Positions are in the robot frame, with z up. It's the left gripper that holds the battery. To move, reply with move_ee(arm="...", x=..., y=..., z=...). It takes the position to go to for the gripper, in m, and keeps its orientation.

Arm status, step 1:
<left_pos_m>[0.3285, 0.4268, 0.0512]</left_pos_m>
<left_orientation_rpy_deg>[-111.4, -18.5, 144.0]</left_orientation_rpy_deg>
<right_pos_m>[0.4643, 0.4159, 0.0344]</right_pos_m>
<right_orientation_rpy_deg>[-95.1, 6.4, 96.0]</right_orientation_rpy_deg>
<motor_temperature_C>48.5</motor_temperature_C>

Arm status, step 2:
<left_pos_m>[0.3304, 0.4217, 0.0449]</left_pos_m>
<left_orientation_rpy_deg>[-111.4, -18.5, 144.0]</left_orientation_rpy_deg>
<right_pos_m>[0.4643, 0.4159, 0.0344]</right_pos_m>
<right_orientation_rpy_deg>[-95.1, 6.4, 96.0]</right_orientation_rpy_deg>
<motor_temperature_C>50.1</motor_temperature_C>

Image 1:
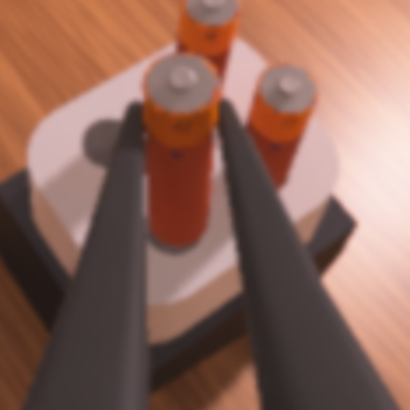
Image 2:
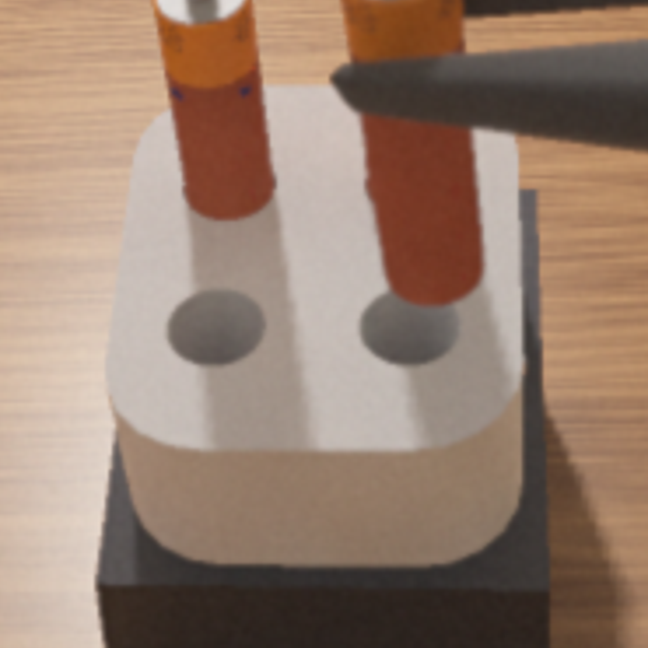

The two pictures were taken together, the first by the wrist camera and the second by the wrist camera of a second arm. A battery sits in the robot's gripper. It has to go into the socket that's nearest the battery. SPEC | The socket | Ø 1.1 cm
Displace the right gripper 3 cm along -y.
move_ee(arm="right", x=0.4643, y=0.3859, z=0.0344)
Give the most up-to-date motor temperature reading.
50.1 C
